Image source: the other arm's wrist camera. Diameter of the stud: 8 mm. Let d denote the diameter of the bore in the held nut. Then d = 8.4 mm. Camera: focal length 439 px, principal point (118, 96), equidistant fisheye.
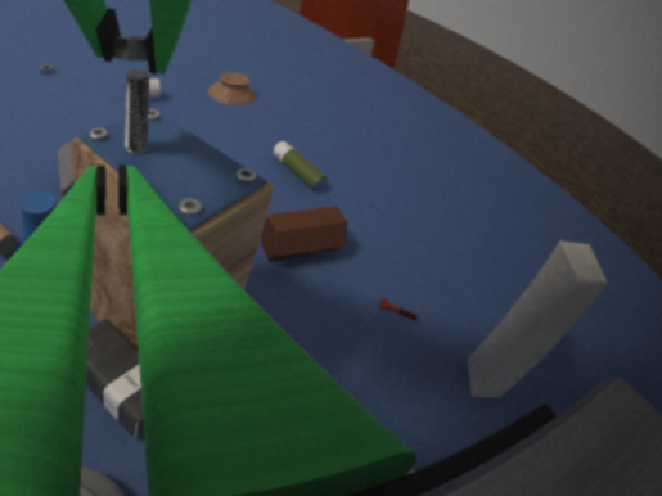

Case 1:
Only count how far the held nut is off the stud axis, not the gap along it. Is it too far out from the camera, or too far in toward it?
Too far out from the camera, 2.1 mm.

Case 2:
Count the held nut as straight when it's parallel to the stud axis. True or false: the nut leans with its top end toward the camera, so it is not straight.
False
